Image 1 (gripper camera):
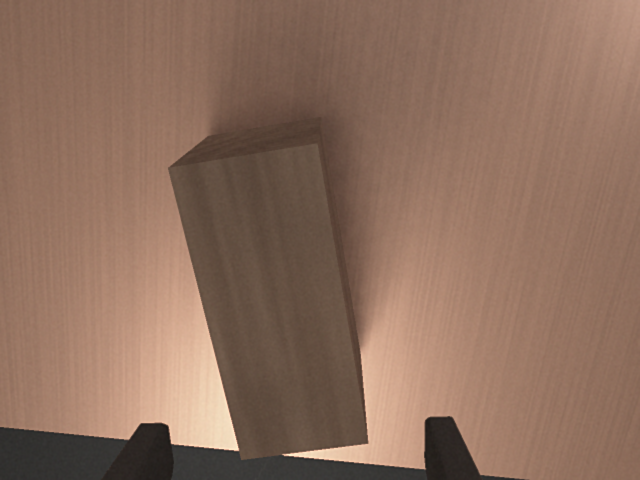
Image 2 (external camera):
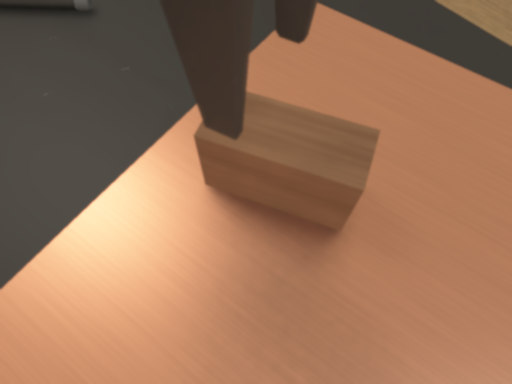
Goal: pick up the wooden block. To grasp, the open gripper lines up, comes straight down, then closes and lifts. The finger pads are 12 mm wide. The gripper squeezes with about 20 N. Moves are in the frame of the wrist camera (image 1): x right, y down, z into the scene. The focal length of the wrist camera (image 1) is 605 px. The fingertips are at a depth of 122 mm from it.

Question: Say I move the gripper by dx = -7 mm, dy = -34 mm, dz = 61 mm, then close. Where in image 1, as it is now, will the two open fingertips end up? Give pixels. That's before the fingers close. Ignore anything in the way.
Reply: [197, 263] and [365, 258]

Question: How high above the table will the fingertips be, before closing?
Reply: 12 mm

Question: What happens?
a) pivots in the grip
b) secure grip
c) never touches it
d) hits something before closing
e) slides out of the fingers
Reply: b

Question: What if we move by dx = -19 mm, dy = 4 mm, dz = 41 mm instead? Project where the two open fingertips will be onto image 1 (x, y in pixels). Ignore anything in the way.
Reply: [138, 408] and [326, 404]

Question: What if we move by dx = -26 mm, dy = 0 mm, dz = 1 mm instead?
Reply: [43, 442] and [292, 437]
